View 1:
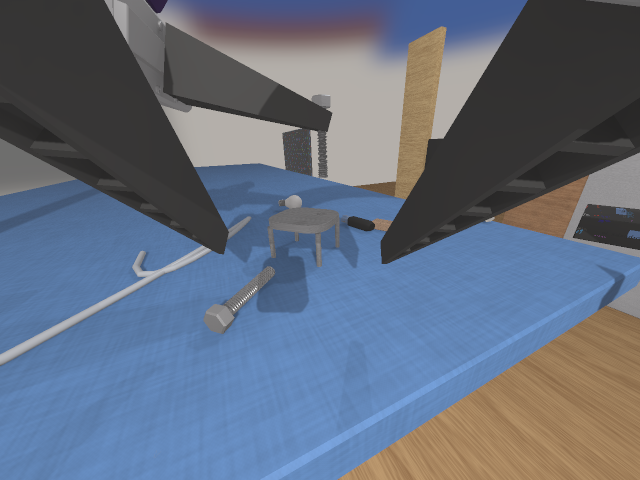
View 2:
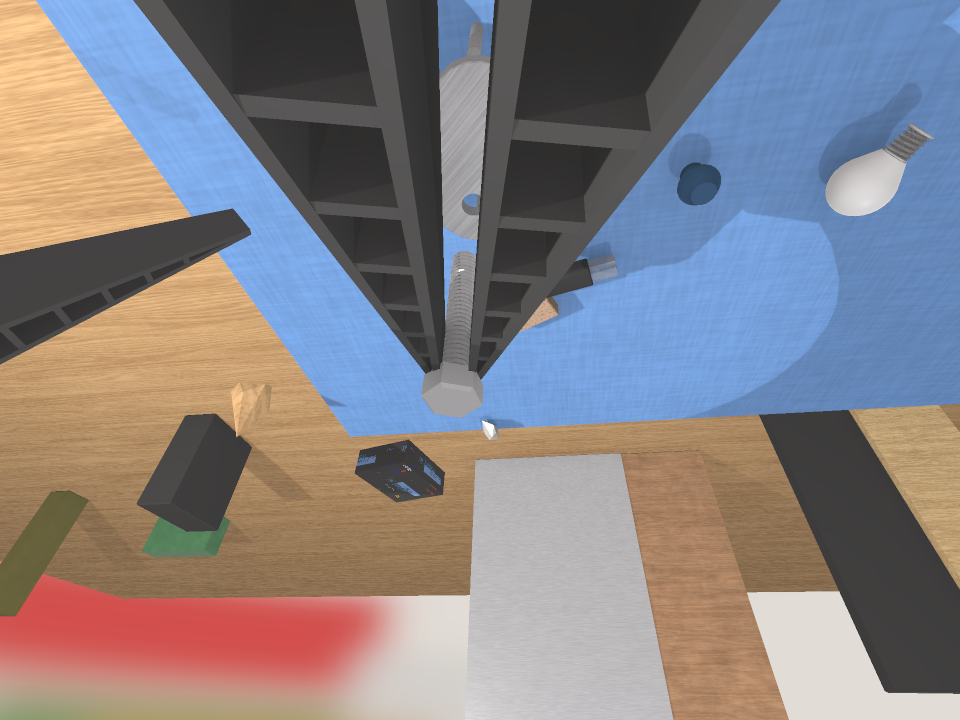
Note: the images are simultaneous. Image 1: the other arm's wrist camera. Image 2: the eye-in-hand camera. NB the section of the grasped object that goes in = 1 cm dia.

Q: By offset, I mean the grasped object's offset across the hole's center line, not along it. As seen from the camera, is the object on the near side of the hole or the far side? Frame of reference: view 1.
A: near

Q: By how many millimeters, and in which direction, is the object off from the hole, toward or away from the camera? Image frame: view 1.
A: 1.1 mm toward the camera

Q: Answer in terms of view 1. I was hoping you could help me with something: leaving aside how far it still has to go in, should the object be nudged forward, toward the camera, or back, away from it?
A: back

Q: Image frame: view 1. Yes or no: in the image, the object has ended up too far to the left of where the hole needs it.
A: No

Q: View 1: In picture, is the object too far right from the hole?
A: Yes
